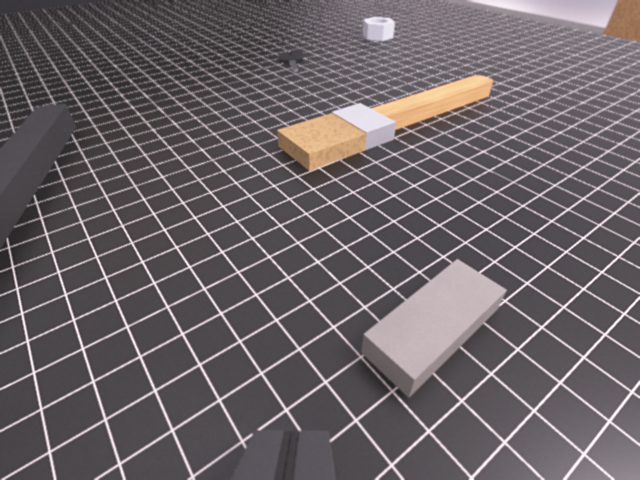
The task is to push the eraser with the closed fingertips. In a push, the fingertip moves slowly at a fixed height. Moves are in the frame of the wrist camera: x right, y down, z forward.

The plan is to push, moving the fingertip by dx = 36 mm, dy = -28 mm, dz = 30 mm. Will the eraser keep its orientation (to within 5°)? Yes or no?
No
